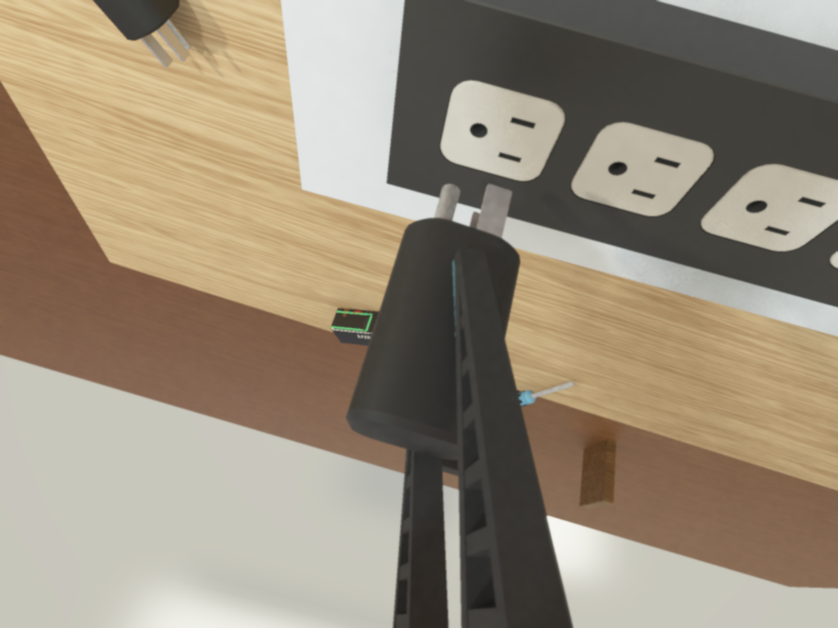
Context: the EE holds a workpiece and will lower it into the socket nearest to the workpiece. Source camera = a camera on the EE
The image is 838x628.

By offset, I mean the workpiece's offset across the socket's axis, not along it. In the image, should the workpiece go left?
No
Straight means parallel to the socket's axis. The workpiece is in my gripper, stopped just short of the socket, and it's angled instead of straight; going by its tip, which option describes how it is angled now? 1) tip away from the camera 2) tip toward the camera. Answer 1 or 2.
2
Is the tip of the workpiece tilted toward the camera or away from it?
toward
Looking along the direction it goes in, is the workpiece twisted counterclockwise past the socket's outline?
No.
